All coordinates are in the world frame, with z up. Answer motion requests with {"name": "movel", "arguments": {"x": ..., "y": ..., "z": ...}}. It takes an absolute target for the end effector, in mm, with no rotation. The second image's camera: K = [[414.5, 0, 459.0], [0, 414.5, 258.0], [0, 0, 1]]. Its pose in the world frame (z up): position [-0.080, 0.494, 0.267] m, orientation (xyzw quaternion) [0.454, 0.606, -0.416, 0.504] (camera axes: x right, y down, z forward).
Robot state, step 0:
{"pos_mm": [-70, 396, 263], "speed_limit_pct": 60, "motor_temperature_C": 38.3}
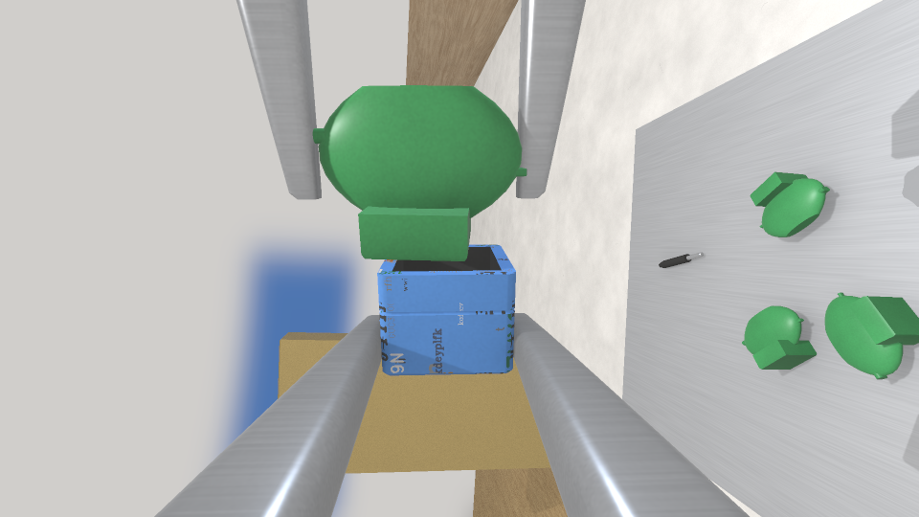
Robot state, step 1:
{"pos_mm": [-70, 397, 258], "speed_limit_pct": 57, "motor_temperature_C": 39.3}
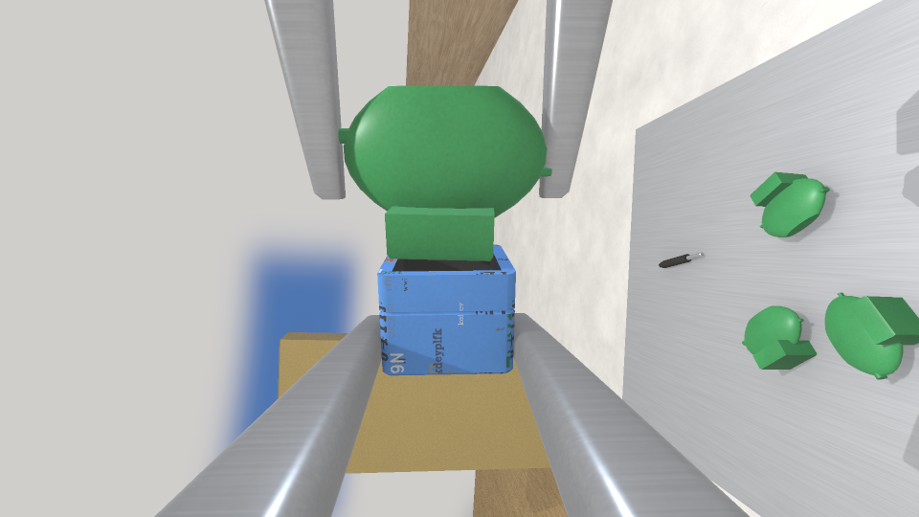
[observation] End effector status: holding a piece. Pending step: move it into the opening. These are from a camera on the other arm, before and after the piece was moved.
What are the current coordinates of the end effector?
[-70, 397, 258]

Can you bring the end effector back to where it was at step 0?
{"name": "movel", "arguments": {"x": -70, "y": 396, "z": 263}}
